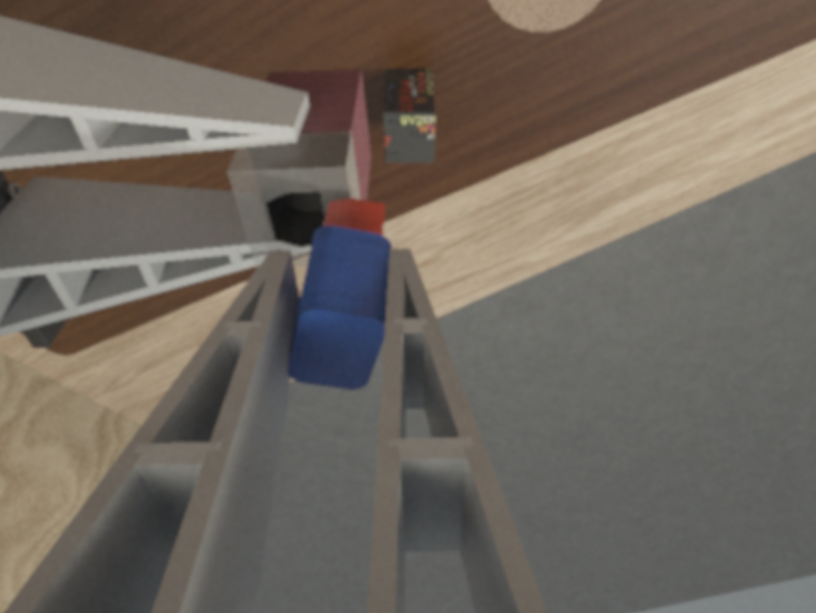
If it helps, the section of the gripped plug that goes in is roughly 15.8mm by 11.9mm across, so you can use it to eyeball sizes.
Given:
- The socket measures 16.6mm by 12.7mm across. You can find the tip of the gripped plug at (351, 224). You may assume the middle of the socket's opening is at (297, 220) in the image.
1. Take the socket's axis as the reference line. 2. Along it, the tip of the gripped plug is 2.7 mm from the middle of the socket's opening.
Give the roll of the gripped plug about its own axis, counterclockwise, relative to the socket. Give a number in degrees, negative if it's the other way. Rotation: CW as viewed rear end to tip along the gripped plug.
-17

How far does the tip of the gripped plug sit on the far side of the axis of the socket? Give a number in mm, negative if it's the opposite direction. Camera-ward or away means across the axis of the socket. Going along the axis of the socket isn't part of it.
-3.9

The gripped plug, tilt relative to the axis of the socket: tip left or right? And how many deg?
0 degrees

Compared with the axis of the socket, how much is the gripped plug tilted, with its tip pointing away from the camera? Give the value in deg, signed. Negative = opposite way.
0

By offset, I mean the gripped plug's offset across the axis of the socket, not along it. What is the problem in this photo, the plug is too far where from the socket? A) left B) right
B

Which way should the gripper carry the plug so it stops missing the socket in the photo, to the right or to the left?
It should carry it to the left.

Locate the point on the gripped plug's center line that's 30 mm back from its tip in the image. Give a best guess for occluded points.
(338, 330)

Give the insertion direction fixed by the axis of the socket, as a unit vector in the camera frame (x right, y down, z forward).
[-0.02, -0.60, 0.80]

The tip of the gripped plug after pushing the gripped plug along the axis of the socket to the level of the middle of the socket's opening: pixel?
(352, 216)

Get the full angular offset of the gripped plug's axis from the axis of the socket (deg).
0 degrees
